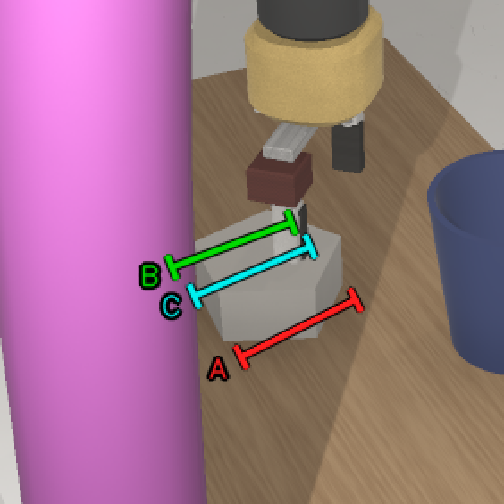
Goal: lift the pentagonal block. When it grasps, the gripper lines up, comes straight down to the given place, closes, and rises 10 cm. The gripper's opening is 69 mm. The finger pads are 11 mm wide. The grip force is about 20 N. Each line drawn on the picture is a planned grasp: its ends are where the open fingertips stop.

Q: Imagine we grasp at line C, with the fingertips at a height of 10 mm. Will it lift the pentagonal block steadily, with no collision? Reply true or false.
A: true
